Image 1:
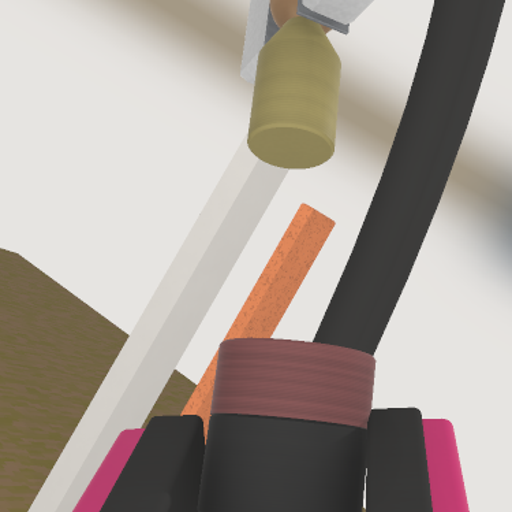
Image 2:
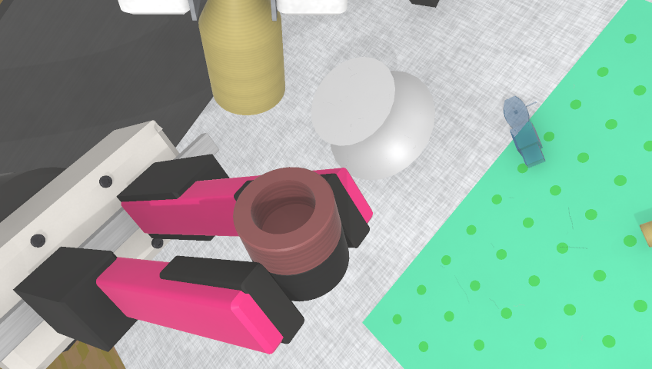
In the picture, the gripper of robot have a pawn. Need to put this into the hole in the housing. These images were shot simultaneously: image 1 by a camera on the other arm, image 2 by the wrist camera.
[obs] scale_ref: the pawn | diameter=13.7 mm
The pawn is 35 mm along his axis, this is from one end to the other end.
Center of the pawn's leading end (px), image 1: (290, 149)
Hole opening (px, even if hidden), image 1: (298, 350)
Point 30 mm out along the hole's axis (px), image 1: (319, 161)
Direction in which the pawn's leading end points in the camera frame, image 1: [-0.05, 0.89, -0.46]
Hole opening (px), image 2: (282, 206)
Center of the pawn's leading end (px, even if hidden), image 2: (249, 89)
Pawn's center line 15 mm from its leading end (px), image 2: (240, 27)
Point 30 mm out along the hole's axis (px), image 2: (245, 112)
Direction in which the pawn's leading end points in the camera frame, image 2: [-0.01, 0.57, 0.82]
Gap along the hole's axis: 30.8 mm
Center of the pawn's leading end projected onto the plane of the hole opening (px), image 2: (285, 188)
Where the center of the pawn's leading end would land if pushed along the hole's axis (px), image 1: (266, 346)
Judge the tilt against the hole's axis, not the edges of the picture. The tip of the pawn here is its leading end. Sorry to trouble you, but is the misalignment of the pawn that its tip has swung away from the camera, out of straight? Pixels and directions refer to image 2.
Yes
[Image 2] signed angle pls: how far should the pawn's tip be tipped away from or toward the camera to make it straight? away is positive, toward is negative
-6.9°
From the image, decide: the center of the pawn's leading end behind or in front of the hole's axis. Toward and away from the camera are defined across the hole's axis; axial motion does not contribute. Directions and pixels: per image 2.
Behind
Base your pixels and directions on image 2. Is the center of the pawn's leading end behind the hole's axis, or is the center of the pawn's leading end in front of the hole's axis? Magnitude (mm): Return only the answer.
Behind, 4.6 mm
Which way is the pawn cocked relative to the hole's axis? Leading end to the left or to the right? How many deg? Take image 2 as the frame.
Left, 8.9°
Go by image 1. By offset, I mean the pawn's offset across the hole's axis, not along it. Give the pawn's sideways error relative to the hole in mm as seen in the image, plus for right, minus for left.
-4.8 mm
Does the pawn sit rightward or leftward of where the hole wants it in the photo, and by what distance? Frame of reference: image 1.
Leftward, 4.8 mm
